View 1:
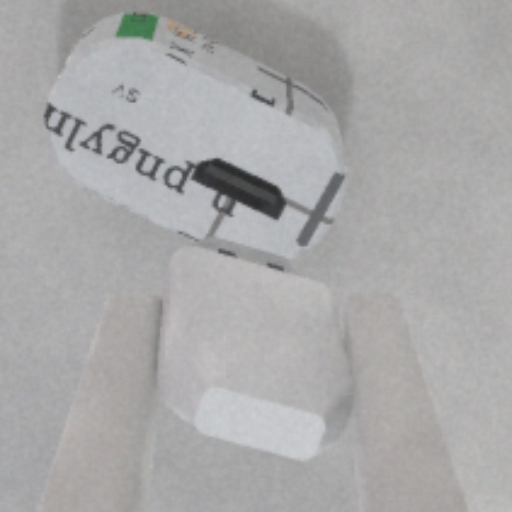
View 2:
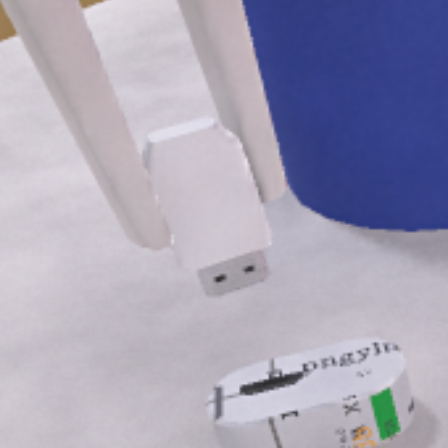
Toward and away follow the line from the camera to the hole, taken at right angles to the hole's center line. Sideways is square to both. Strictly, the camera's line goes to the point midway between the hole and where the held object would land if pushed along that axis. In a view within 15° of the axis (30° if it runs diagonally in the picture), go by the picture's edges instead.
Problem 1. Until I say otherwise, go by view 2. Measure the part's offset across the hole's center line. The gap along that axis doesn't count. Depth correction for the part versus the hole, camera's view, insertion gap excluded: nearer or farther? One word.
farther
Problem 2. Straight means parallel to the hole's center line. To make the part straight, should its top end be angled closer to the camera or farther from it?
It should be angled farther from the camera.
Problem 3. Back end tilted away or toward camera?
toward
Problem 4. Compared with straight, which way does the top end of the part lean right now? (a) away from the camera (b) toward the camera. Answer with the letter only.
b
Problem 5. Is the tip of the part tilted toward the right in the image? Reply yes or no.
yes
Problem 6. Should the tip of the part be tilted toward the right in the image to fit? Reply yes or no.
no
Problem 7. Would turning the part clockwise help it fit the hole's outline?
Yes.
